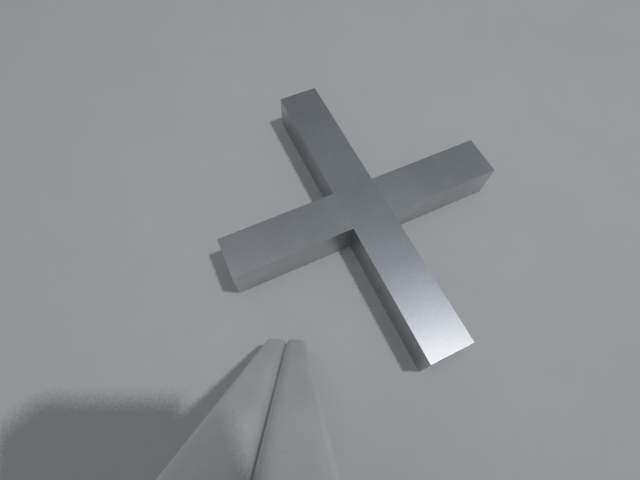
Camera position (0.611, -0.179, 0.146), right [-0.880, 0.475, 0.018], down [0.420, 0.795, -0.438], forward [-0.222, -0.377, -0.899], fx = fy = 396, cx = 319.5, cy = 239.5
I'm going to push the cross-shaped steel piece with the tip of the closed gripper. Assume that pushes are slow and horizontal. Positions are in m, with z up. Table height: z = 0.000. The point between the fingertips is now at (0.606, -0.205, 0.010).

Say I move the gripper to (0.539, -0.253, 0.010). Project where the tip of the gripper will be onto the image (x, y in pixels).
(379, 170)

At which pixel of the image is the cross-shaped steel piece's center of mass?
(360, 213)

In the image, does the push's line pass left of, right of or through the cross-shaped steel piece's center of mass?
Through it

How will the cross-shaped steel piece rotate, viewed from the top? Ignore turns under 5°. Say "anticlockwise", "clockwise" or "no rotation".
no rotation

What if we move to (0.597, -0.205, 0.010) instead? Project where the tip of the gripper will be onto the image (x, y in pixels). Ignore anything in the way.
(310, 334)
